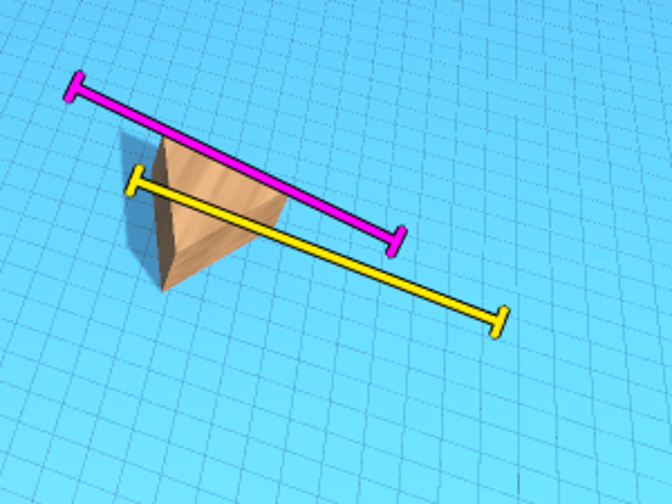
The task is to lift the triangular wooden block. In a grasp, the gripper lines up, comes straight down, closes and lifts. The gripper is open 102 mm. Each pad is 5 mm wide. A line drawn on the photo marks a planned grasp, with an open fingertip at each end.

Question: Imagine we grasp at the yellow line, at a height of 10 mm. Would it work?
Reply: Yes.
